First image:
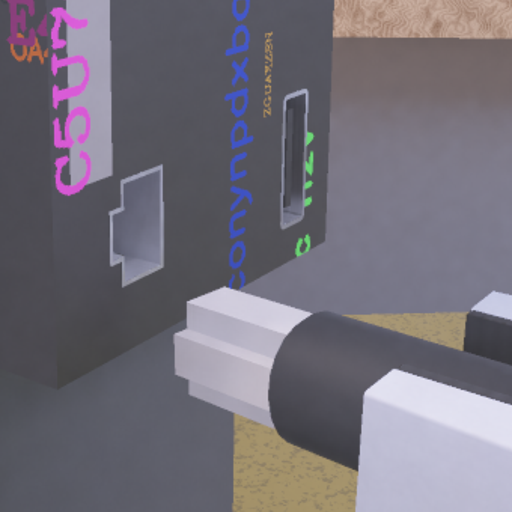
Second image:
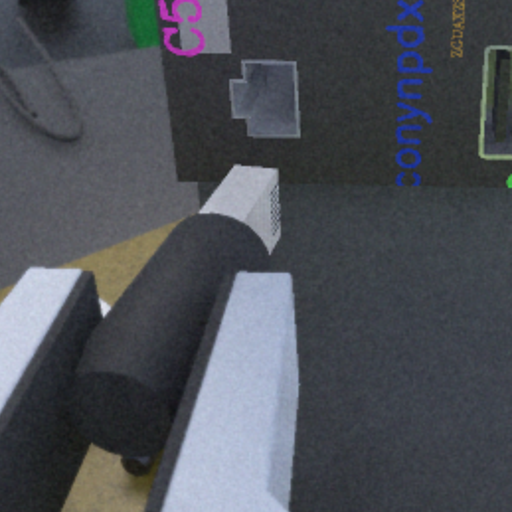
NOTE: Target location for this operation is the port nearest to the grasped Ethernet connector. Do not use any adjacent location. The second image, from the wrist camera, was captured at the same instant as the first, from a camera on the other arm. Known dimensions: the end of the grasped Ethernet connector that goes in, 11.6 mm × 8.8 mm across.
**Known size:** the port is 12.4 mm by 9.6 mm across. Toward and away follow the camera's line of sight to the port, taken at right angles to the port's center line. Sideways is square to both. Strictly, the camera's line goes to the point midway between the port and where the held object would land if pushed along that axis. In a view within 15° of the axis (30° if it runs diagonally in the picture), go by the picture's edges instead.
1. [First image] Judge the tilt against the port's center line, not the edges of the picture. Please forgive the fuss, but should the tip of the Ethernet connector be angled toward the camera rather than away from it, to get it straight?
Yes
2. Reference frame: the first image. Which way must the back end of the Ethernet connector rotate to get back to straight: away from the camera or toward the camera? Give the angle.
Away from the camera, 9°
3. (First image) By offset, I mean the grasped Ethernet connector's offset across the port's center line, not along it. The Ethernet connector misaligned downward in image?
Yes
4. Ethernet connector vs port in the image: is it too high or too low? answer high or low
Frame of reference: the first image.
low
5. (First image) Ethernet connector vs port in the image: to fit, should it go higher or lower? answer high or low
high
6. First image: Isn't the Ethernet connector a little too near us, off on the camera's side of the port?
No
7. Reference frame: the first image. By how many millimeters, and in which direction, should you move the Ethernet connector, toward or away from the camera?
4 mm toward the camera
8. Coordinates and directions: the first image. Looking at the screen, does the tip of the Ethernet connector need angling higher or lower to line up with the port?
Lower
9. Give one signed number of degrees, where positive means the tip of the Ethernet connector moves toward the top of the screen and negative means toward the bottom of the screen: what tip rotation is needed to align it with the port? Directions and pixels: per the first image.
-2
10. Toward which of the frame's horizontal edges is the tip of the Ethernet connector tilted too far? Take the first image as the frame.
Toward the top edge
